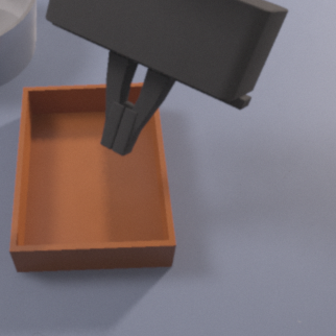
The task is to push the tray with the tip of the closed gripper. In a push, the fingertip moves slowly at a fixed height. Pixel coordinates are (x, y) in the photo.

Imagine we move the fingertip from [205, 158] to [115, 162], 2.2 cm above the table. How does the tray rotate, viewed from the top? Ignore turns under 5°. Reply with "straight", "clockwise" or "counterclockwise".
straight
